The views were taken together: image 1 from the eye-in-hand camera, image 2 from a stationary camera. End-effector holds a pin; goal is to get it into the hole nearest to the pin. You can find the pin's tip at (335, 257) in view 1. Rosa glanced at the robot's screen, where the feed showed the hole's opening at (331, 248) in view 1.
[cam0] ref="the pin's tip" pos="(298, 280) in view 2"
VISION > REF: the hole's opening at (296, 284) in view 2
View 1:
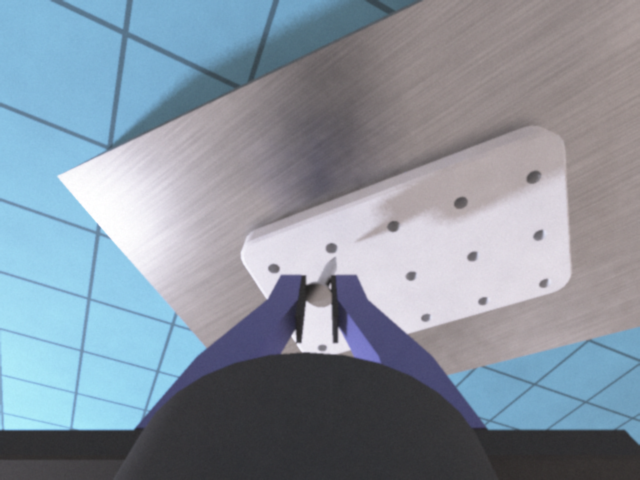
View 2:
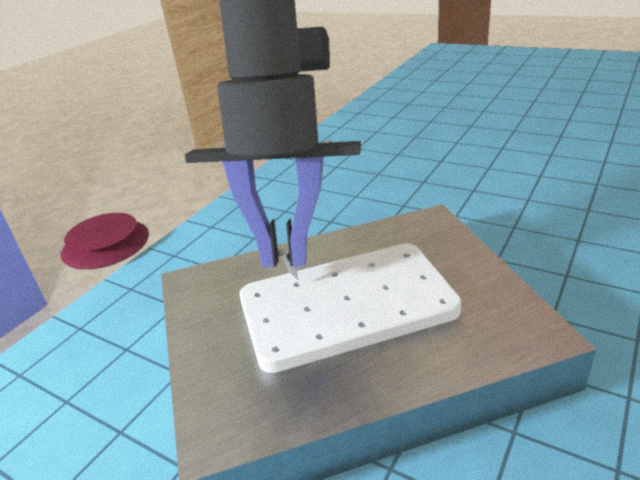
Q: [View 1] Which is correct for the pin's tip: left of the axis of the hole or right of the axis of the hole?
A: right
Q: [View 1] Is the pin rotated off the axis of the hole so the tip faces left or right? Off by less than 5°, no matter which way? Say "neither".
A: right
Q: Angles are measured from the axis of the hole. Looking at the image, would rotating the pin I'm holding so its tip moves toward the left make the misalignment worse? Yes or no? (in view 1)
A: No
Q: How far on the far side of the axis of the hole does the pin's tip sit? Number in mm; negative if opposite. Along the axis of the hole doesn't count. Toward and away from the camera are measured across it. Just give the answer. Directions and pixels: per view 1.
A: 1.3
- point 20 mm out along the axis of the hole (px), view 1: (332, 276)
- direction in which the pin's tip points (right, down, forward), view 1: [0.28, -0.50, 0.82]
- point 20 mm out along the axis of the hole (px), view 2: (293, 262)
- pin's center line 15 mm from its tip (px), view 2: (289, 263)
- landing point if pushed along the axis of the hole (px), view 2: (298, 285)
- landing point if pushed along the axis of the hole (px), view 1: (335, 250)
